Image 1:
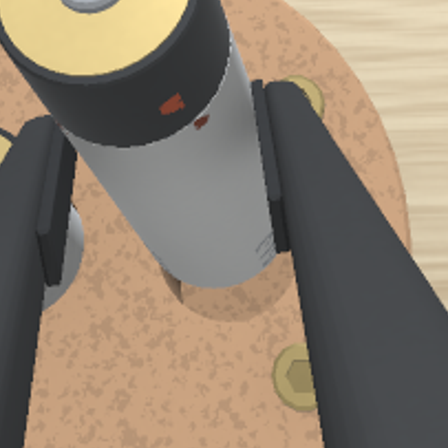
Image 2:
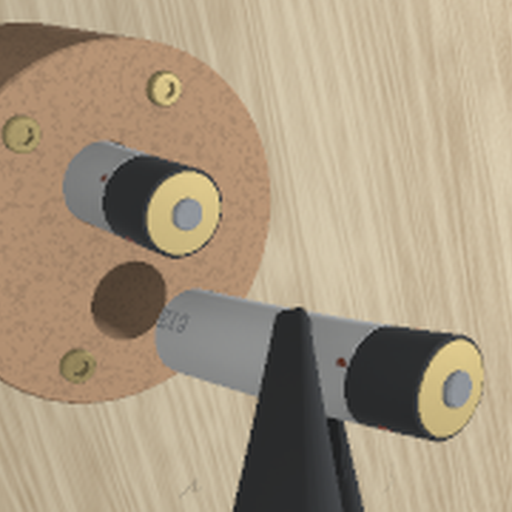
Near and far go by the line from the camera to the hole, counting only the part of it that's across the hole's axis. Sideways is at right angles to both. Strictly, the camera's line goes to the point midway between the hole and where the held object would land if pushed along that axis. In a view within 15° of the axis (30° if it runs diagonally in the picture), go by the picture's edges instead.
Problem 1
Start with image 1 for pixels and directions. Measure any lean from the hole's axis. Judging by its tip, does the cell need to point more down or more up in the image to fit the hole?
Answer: up
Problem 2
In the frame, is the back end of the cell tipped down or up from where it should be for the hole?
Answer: up
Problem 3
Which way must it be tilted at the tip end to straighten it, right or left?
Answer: left
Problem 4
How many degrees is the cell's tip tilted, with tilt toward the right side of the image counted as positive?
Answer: 5°
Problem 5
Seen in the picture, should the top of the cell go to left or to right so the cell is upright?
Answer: right
